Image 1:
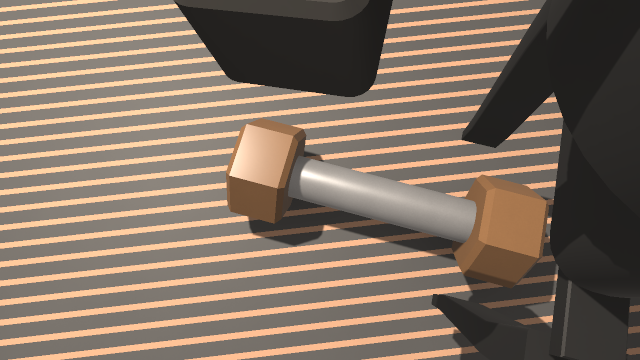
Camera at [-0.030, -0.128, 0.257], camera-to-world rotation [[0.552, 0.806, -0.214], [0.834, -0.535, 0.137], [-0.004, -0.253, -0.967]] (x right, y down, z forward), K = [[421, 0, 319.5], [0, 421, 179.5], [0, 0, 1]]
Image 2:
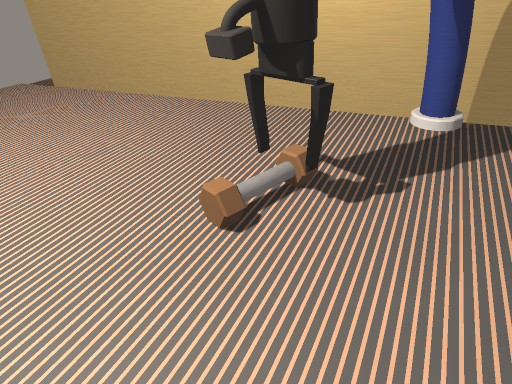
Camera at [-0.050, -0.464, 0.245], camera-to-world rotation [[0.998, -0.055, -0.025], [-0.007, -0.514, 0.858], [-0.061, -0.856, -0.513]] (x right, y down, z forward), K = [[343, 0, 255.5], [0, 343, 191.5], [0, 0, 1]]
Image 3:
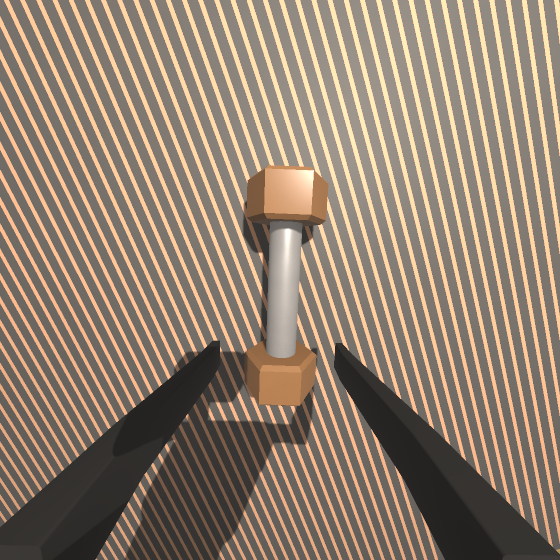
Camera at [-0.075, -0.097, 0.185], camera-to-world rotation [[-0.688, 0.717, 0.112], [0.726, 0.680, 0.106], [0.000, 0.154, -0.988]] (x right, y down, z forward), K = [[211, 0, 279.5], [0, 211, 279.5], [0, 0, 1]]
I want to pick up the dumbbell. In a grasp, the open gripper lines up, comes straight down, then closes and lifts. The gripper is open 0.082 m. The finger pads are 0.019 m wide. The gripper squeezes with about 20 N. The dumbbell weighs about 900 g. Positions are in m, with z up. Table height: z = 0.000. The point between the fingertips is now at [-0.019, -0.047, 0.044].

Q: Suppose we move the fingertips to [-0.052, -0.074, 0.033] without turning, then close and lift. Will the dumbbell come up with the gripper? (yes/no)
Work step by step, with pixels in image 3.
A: Open fingertips: [226, 290] and [338, 293]
Their height above the table: 0.033 m
Way in: clear.
The fingers overlap it by 0.004 m from their tips.
They meet a corner or a slope.
That's too steep for friction to hold.
Answer: no
